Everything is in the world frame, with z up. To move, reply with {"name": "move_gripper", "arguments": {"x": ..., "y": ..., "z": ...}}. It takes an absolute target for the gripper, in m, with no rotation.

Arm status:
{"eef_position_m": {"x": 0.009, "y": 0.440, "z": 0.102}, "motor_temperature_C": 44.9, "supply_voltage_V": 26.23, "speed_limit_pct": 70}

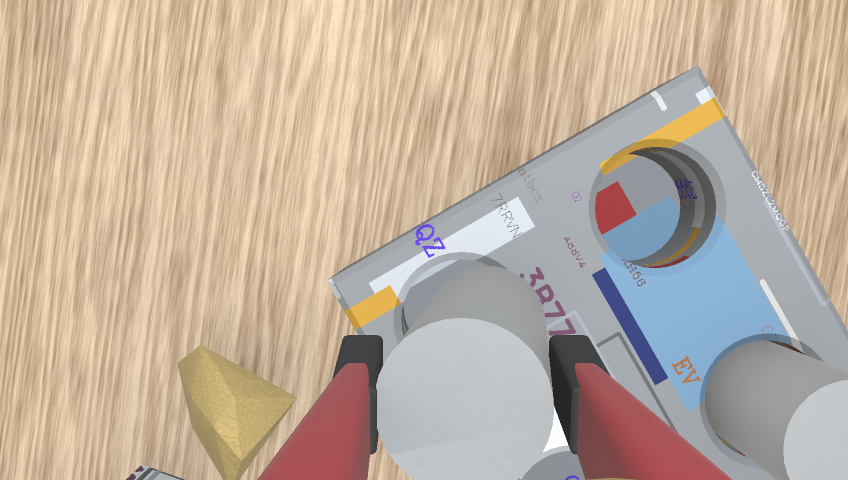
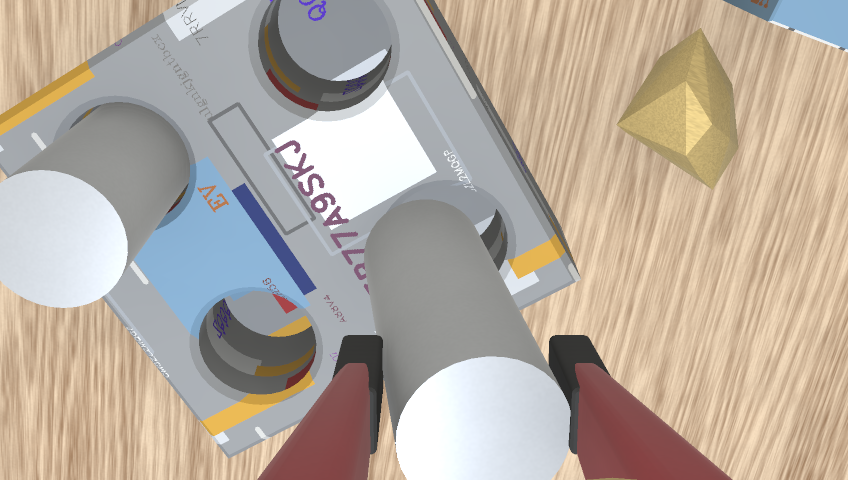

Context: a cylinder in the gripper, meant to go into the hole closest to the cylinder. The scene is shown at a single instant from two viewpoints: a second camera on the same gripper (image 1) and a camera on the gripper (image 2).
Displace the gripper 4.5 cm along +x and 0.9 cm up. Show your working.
Now at {"x": 0.009, "y": 0.440, "z": 0.102}
Move by {"x": 0.045, "y": 0.000, "z": 0.009}
x: 0.009 + 0.045 = 0.054
y: 0.440 + 0.000 = 0.440
z: 0.102 + 0.009 = 0.111
So: {"name": "move_gripper", "arguments": {"x": 0.054, "y": 0.440, "z": 0.111}}
